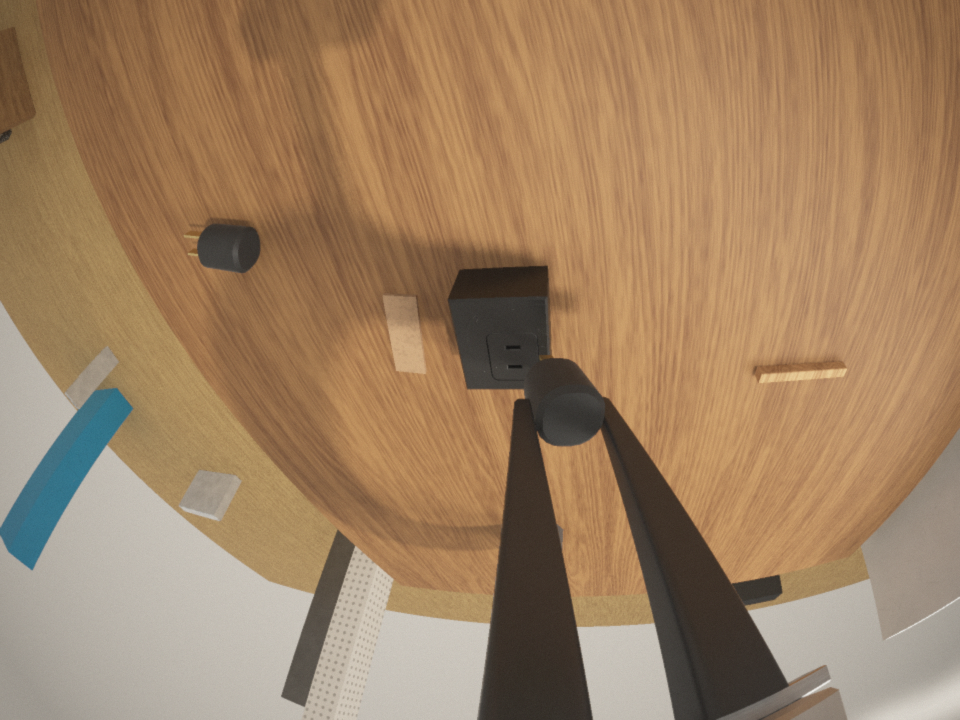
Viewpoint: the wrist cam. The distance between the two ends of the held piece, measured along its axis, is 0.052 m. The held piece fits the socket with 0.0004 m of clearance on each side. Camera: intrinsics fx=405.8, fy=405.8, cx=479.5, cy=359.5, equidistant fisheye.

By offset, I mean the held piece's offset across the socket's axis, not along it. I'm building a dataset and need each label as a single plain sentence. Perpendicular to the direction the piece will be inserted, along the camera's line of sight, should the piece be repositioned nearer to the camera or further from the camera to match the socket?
It should be repositioned further from the camera.
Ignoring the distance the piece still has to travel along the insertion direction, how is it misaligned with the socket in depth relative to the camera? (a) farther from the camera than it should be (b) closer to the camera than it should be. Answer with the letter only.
b
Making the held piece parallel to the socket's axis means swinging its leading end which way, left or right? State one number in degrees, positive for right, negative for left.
11
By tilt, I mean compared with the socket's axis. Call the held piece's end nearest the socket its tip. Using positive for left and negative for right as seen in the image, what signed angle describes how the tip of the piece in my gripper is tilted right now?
11°
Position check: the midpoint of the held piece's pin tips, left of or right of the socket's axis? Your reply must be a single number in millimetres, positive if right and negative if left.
15.4
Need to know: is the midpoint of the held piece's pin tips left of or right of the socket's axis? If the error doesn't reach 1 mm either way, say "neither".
Right
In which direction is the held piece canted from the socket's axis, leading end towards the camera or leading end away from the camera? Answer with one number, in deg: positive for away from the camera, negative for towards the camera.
22
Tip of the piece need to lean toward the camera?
Yes
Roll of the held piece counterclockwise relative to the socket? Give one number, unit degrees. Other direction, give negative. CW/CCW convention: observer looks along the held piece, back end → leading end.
-8
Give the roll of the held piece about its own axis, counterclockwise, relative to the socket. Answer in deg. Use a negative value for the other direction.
-8
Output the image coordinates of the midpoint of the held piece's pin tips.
(544, 368)
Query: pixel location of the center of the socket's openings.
(513, 357)
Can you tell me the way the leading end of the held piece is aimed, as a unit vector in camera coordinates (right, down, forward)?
[-0.06, -0.34, 0.94]
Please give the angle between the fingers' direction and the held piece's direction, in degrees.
17°
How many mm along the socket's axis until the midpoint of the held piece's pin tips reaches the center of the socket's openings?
7.0 mm
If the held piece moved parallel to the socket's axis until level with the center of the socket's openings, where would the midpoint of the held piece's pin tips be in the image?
(544, 359)
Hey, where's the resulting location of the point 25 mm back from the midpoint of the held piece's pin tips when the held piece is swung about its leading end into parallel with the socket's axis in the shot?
(542, 406)
